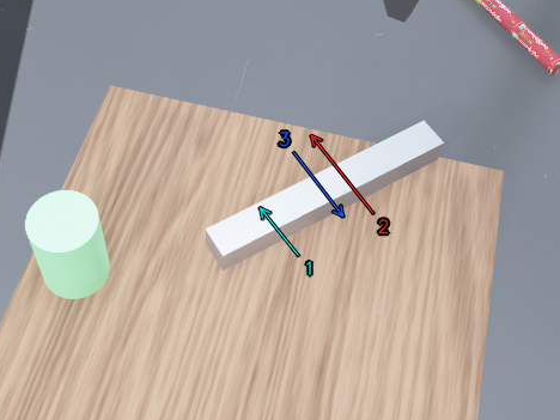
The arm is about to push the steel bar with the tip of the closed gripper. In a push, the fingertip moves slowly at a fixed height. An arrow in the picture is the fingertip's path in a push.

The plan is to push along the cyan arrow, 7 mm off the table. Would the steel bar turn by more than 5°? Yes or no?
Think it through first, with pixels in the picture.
The push goes from (298, 255) to (260, 208).
In the picture, it goes mostly up.
The center of mass is at (327, 192).
The push's line passes left of the center of mass.
Pushing up, left of the center of mass, turns it clockwise.
Answer: Yes
